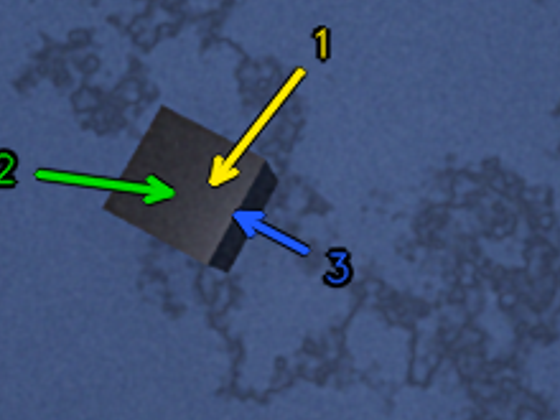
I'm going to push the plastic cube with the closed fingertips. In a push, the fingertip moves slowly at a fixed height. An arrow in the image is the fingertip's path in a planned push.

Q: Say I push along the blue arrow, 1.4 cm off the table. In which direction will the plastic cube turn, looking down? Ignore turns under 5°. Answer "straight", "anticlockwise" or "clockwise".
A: straight

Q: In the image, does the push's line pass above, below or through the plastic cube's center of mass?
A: Through it

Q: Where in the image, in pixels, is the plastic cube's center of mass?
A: [197, 194]

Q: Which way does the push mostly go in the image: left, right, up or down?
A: left

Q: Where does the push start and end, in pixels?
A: From [305, 250] to [237, 214]
